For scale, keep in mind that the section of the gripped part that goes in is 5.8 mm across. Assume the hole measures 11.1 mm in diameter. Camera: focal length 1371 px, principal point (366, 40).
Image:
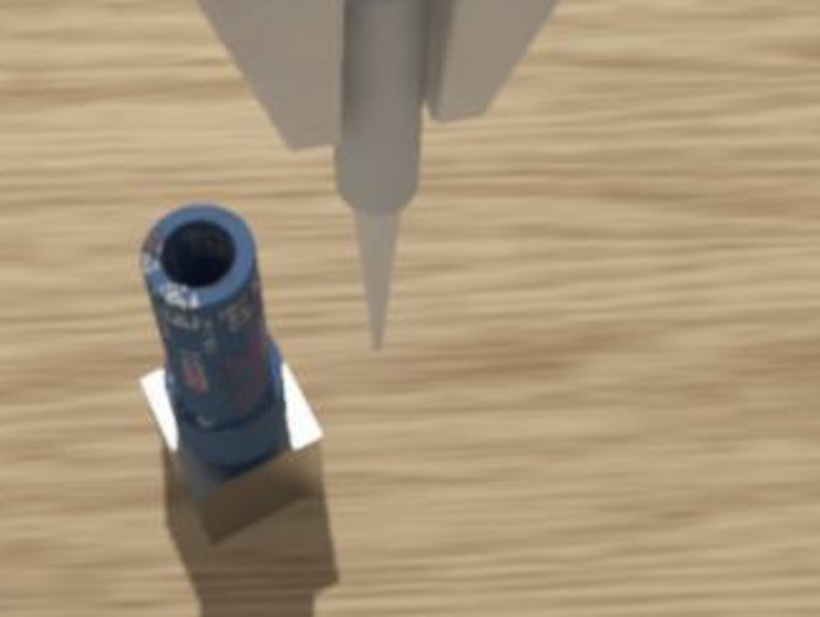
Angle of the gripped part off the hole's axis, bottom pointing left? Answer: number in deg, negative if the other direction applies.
-1

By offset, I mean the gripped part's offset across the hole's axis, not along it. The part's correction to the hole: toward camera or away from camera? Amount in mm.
Away from camera, 22 mm.

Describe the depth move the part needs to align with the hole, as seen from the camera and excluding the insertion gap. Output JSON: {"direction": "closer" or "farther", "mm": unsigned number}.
{"direction": "farther", "mm": 22}

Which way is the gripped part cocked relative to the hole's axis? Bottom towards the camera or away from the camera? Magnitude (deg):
Away, 1°

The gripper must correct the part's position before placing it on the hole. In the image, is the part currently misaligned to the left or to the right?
To the right

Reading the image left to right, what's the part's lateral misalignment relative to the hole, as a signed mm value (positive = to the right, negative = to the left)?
+23 mm
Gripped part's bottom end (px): (377, 347)
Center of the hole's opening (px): (198, 253)
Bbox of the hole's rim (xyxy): [159, 219, 236, 288]
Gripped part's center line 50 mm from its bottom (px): (377, 153)
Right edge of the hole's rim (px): (236, 249)
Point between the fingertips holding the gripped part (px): (377, 101)
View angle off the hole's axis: 27°
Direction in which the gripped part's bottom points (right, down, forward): [0.01, 0.57, 0.82]
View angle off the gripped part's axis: 22°
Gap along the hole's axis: 12 mm
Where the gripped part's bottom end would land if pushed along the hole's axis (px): (376, 382)
